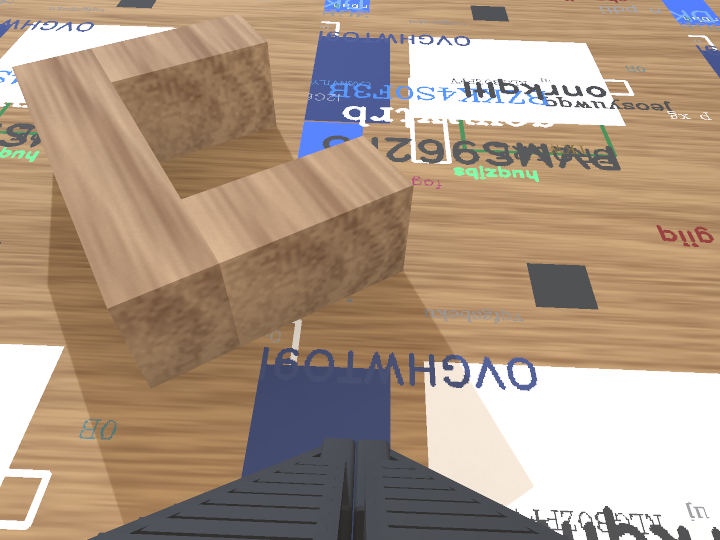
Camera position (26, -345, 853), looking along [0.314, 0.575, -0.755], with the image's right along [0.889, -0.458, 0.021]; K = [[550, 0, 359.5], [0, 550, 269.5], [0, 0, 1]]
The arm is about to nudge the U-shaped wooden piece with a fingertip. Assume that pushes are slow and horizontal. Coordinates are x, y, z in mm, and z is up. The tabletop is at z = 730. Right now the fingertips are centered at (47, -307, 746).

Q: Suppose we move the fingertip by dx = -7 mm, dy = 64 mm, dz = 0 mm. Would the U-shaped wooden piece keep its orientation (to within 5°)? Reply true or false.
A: true
